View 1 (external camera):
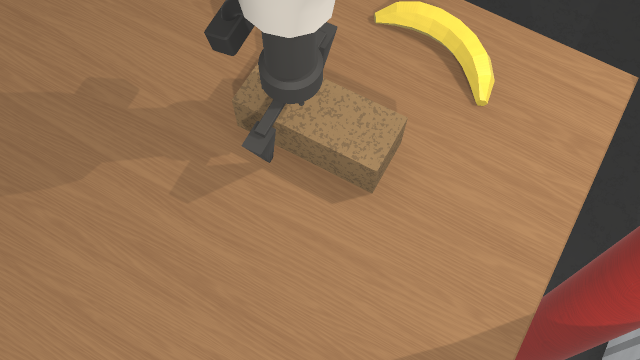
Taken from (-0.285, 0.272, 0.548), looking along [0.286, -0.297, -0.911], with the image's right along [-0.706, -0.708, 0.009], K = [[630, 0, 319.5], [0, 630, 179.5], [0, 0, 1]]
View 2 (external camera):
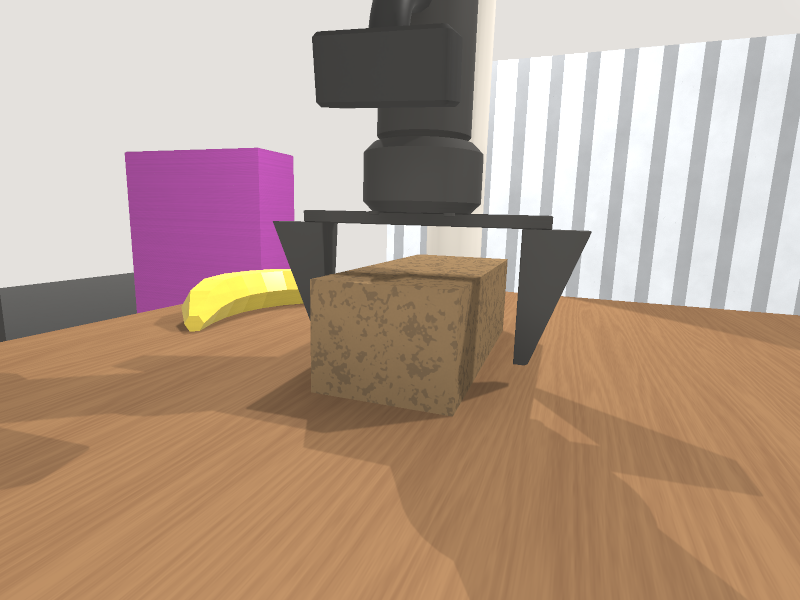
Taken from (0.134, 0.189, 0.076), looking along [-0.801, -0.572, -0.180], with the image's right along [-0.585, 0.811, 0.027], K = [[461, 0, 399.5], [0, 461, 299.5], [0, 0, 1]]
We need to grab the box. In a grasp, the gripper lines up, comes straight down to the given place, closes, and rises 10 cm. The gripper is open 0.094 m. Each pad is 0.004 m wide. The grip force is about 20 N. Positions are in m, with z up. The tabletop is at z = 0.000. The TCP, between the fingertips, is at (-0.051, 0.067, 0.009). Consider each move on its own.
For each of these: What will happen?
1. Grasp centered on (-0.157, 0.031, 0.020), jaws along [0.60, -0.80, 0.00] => It slips out as the fingers close.
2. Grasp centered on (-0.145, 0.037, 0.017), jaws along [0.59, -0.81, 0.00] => It slips out as the fingers close.
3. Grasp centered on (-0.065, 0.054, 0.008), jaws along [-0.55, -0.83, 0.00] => A finger hits the box on the way in.
